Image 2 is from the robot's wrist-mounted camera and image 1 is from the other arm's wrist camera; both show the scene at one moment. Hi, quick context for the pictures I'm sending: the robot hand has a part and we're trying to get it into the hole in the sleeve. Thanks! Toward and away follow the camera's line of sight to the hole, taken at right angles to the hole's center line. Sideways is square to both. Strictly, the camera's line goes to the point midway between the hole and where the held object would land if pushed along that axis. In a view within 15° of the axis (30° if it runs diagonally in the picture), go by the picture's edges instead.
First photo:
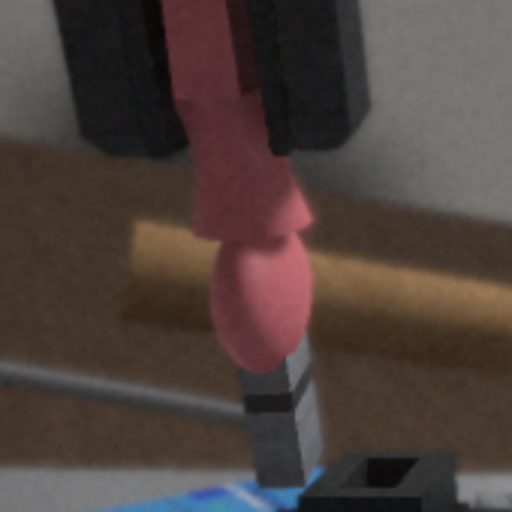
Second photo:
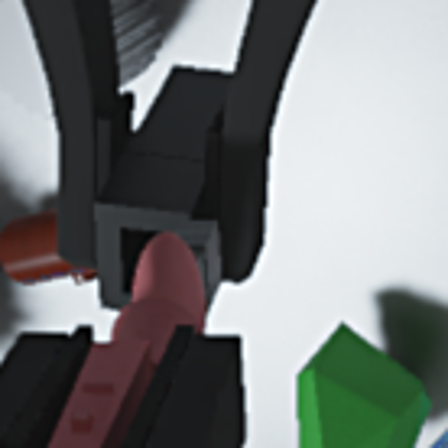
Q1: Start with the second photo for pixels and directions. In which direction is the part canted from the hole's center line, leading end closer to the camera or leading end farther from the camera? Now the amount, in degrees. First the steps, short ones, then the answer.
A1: Leading end at (202, 251)
30 mm back along its center line: (143, 375)
If it were straight, that would be at (139, 412)
The difference has a component of 33.8 px closer to the camera
At about 7.64 px/mm, that's 33.8 / 7.64 = 4.4 mm
Its tail end leans asin(4.4 / 30) = 8° that way, so its leading end points farther from the camera
So: Farther, 8°

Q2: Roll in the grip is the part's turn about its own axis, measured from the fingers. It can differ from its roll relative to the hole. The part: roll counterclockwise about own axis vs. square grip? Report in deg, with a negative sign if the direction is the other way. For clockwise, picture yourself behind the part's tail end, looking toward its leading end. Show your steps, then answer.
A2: Across its leading end, its midline runs from (185, 251) to (219, 251)
Square in the fingers, that would run from (185, 251) to (219, 251)
So it's rolled about 0°
So: 0

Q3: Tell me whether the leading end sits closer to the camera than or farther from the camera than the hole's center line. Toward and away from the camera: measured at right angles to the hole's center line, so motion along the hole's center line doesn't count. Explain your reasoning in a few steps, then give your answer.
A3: The second photo: leading end at (202, 251), hole at (143, 263)
The first photo: leading end at (292, 470), hole at (380, 472)
Let g be the gap along the axis, d the offset away from the second photo's camera, and s the offset to the right in the second photo
s ≈ 5.9 mm
In the second photo it looks -4.0 mm out along the axis: 0.6 g + 0.8 d - 0.02 s = -4.0
In the first photo it looks 0.9 mm out along the axis: 0.96 g + 0.23 d + 0.16 s = 0.9
Solving: g = 1.4 mm, d = -5.9 mm
So: Closer
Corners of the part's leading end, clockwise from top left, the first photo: (279, 453), (322, 451), (305, 487), (259, 490)
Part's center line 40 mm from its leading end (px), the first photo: (222, 36)
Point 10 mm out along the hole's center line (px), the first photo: (374, 373)
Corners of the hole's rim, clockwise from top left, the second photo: (119, 227), (165, 232), (166, 297), (121, 292)
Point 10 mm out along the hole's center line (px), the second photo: (121, 310)
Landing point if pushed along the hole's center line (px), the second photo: (204, 245)
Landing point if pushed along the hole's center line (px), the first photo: (293, 482)

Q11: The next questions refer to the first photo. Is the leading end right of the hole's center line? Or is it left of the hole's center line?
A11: Left
